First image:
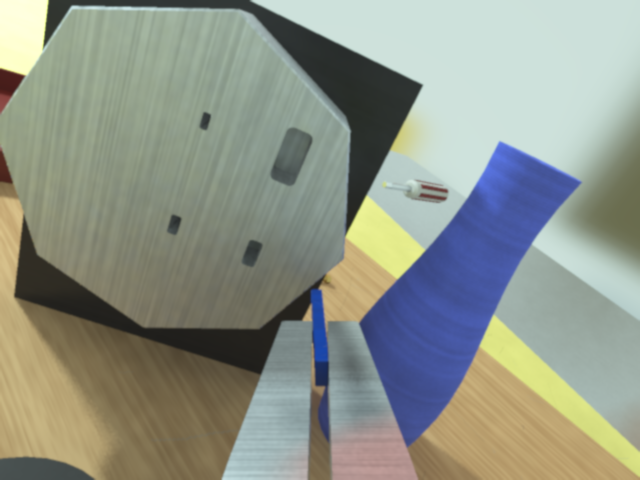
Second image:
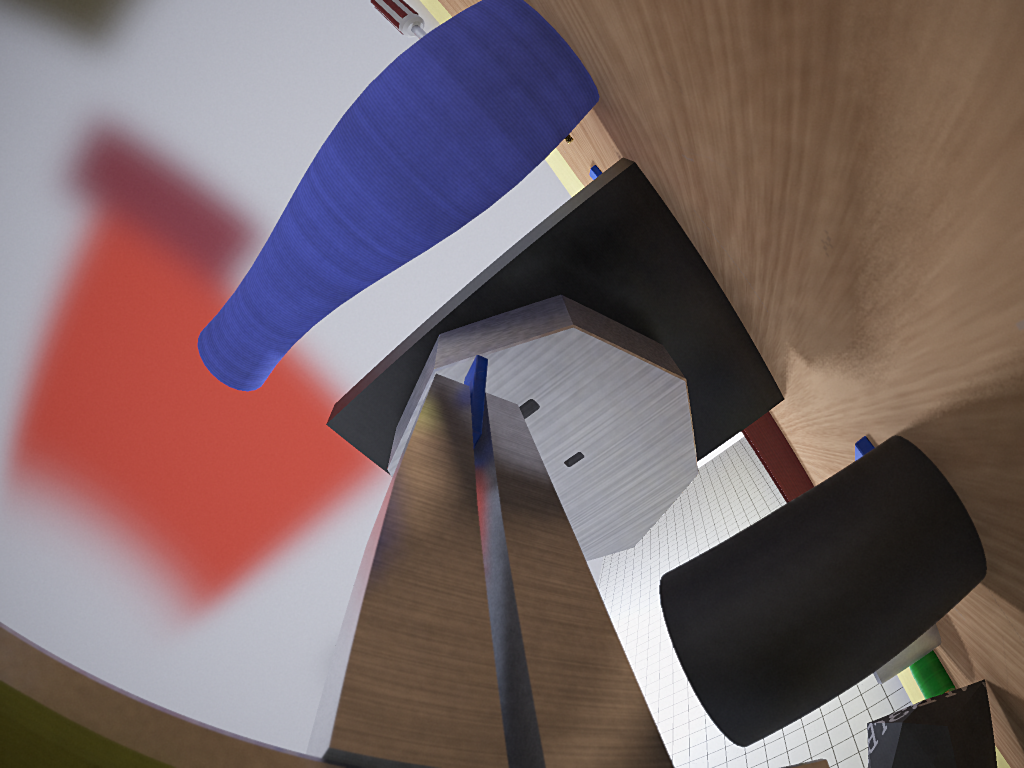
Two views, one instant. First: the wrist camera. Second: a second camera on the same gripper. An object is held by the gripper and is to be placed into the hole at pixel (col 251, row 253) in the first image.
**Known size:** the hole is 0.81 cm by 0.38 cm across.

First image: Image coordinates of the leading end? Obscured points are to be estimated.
(316, 300)
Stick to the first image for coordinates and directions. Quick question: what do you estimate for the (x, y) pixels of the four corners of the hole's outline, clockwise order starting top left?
(250, 238), (263, 243), (253, 268), (240, 263)
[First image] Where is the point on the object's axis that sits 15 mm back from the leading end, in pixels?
(319, 336)
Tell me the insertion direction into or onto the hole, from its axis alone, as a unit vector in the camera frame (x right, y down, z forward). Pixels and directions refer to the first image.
[0.00, -0.45, 0.90]
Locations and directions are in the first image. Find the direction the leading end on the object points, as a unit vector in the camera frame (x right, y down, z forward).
[-0.05, -0.41, 0.91]
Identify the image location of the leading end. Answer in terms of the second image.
(476, 368)
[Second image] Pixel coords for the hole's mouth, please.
(524, 411)
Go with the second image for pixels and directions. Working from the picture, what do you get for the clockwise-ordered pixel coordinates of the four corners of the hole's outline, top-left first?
(506, 416), (531, 397), (541, 407), (516, 425)
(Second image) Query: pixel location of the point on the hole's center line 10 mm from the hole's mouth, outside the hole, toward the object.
(527, 435)
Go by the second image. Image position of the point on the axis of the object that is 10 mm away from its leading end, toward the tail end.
(473, 393)
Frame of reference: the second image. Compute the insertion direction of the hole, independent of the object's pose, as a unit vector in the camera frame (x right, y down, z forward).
[-0.06, -0.51, 0.86]
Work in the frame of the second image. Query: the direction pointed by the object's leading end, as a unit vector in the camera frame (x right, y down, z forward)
[0.00, -0.52, 0.85]
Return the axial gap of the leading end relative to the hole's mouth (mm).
7
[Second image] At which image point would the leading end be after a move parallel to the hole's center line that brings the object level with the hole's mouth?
(476, 353)
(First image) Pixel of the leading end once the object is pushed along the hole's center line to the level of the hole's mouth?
(316, 285)
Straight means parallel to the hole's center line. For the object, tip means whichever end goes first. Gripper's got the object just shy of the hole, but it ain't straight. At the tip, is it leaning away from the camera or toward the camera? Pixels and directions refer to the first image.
Away
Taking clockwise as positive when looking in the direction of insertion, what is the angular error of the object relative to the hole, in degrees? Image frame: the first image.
-23°
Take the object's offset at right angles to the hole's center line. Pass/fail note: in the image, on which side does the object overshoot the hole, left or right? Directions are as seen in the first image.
Right
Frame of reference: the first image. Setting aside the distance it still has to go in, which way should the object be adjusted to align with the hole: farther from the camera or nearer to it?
Nearer
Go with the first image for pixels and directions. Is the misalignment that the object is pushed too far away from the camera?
Yes
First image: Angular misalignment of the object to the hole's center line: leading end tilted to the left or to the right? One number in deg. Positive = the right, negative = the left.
-2
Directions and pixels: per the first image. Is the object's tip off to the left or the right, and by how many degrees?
The left, 2°
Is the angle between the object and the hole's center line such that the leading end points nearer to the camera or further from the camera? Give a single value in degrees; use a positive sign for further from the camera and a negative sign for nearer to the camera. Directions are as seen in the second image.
-1
